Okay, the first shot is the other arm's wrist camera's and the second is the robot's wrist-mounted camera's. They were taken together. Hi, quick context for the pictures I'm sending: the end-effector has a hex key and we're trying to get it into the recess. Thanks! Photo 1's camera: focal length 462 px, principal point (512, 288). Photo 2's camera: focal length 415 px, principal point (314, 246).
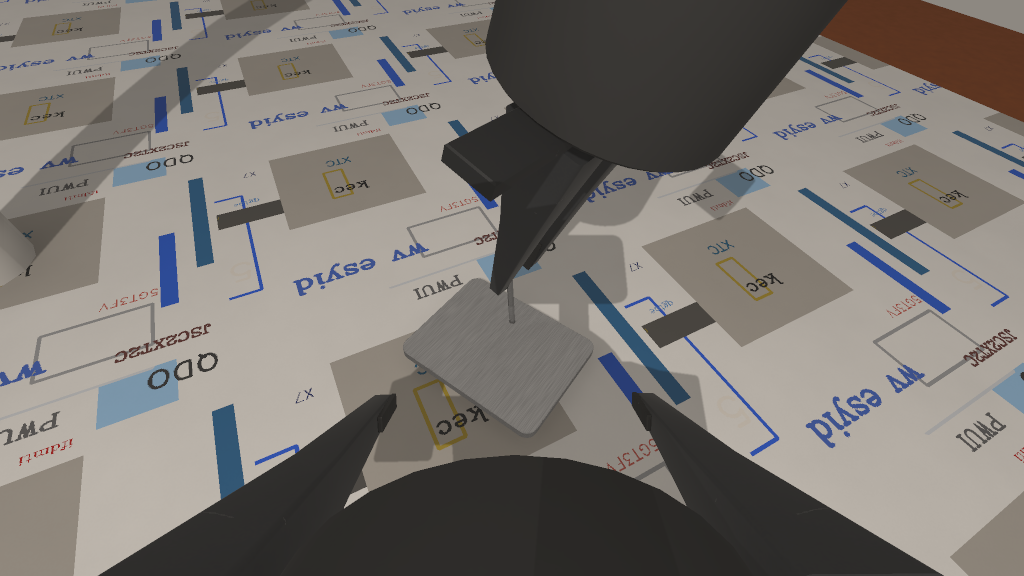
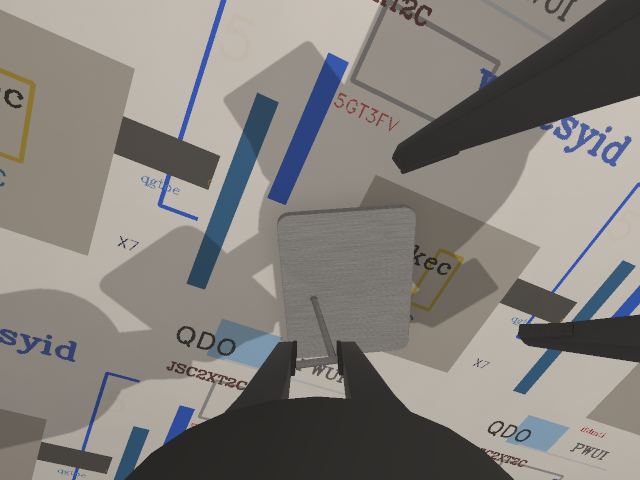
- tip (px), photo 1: (512, 319)
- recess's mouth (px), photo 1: (512, 321)
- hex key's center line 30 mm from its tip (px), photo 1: (509, 287)
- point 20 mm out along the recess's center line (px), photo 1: (513, 297)
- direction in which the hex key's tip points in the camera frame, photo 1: [0.04, 0.59, 0.80]
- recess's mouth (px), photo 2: (313, 298)
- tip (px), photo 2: (314, 300)
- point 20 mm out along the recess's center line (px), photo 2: (316, 322)
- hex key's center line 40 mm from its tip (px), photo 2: (331, 353)
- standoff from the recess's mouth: 1.6 mm
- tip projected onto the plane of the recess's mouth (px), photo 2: (314, 298)
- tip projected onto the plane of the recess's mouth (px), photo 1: (512, 321)

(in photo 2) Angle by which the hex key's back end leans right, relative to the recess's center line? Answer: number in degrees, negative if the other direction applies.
+6

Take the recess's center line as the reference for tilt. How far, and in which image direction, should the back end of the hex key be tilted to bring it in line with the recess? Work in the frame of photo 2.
6° to the left

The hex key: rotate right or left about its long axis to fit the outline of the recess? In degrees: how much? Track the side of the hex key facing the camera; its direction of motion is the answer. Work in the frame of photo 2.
Unclear from this view: probably between 38 degrees left and 5 degrees right. I'd look again from closer, or from another side.

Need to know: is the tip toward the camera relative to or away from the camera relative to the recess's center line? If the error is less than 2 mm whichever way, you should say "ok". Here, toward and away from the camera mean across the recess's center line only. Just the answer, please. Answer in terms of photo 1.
ok
